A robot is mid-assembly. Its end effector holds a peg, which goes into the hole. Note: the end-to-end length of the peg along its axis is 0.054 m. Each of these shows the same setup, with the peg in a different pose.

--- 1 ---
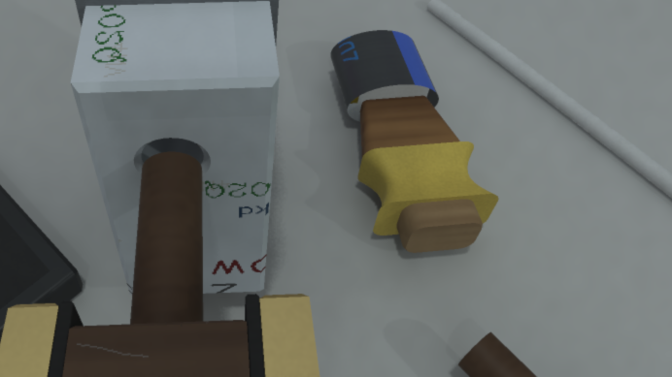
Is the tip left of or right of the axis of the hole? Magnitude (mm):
0 mm
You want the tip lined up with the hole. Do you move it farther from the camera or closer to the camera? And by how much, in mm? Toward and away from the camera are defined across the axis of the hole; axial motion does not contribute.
0 mm
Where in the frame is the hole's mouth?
(172, 162)
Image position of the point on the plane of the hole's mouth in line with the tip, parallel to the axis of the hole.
(172, 162)

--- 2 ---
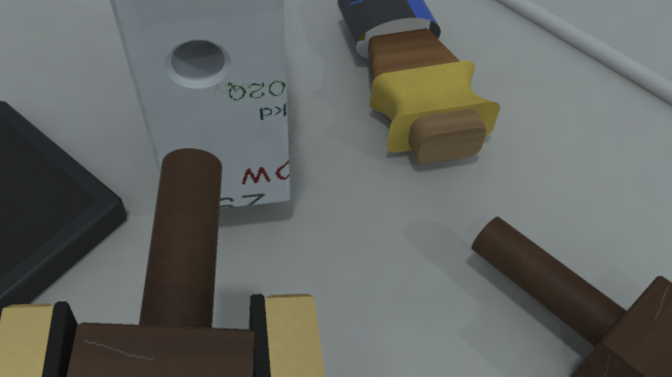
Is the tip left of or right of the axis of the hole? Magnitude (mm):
2 mm left
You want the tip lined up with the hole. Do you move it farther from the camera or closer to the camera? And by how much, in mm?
0 mm
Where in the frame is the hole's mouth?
(198, 64)
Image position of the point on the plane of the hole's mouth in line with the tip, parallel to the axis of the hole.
(188, 64)

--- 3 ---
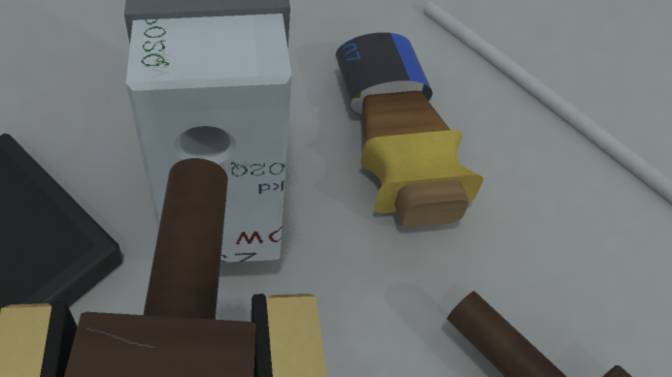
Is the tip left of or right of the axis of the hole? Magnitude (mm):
1 mm left
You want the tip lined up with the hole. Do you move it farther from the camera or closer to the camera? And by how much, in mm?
15 mm farther
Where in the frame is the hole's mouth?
(204, 146)
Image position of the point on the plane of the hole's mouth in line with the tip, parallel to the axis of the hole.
(198, 98)

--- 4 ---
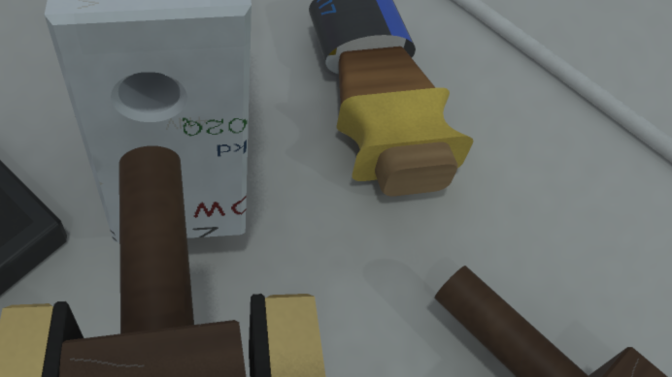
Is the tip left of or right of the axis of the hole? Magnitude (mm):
0 mm
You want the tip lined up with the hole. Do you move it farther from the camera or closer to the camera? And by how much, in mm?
4 mm closer
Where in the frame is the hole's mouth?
(149, 98)
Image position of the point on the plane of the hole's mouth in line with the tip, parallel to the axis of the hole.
(151, 112)

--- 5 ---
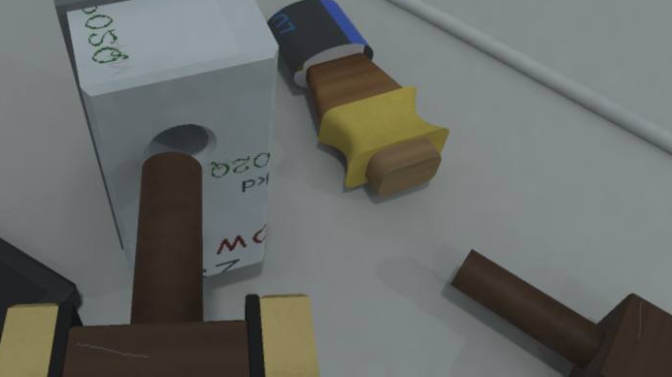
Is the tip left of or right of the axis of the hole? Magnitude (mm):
2 mm left
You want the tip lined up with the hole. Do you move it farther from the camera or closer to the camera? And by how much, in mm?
1 mm farther
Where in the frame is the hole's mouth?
(180, 149)
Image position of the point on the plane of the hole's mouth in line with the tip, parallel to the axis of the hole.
(166, 151)
